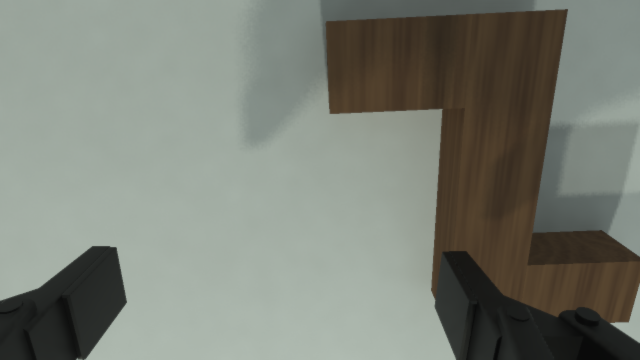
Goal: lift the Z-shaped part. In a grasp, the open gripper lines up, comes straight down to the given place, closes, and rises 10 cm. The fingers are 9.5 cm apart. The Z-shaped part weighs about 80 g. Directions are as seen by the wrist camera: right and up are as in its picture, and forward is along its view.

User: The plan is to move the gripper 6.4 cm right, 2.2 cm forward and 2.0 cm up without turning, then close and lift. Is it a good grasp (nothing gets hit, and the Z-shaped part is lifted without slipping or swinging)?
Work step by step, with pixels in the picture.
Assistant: Open fingertips: (332, 204) and (598, 208)
Their height above the table: 2.1 cm
Way in: clear.
The fingers overlap it by 0.4 cm from their tips.
Width at the pads: 2.7 cm
Once gripped, the pads press on it head-on.
Weight: about 80 g
Center of mass: (484, 180), 0.7 cm horizontally from the middle of where it's gripped
The pads can hold that.
Answer: Yes

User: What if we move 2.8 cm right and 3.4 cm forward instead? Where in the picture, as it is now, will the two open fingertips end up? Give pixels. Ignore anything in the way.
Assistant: (238, 253) and (483, 257)

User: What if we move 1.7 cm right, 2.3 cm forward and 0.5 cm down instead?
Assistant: (202, 274) and (466, 278)

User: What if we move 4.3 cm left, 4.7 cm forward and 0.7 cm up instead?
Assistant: (75, 231) and (300, 234)
